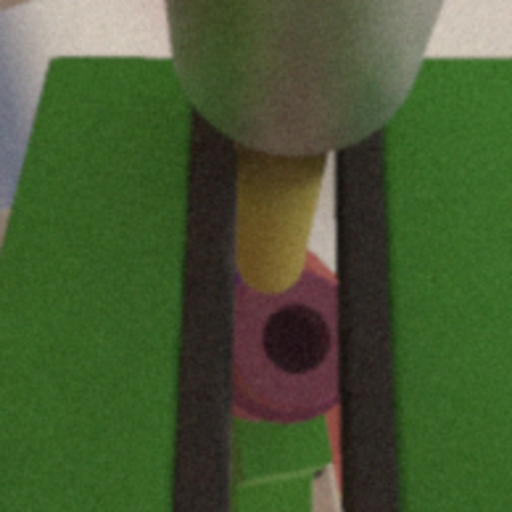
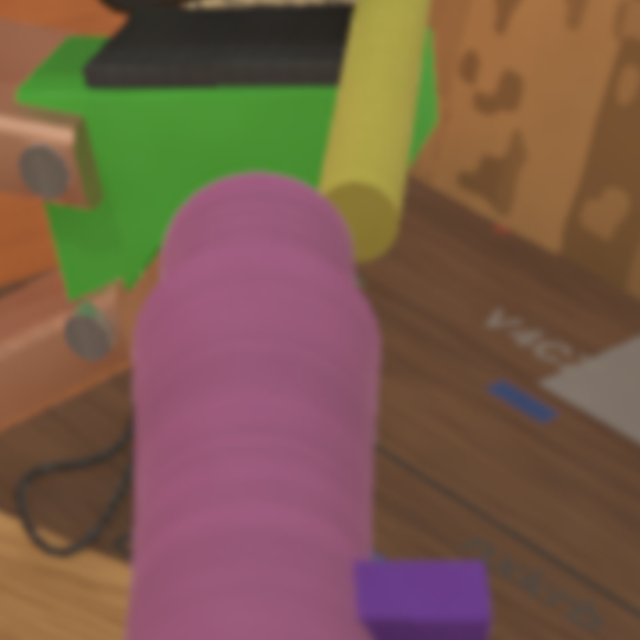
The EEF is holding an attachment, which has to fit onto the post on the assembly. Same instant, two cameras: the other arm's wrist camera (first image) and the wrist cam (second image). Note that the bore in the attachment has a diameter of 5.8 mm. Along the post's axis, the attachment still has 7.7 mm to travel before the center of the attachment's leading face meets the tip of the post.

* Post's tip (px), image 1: [270, 259]
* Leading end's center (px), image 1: [296, 338]
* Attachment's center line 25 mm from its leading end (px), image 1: [272, 352]
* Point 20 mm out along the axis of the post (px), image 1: [264, 307]
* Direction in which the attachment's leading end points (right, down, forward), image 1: [0.07, -0.24, -0.97]
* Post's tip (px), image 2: [355, 222]
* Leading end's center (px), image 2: [257, 260]
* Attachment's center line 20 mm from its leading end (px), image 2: [253, 479]
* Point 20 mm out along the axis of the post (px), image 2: [323, 411]
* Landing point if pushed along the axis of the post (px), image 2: [273, 193]
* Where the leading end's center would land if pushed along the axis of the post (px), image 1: [301, 322]
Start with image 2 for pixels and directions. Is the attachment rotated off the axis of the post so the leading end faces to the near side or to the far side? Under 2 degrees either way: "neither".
neither
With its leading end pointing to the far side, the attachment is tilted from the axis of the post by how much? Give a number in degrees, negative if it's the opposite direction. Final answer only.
-1.0
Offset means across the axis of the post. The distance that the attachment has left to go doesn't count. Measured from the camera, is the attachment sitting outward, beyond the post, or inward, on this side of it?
Inward
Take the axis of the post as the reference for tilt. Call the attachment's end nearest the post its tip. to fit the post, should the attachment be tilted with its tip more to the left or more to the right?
right
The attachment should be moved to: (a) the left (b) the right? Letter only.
b
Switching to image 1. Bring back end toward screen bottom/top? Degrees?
Toward screen bottom, 6.2°
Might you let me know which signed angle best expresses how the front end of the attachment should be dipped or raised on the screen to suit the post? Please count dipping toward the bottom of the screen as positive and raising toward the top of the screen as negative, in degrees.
-6.2°
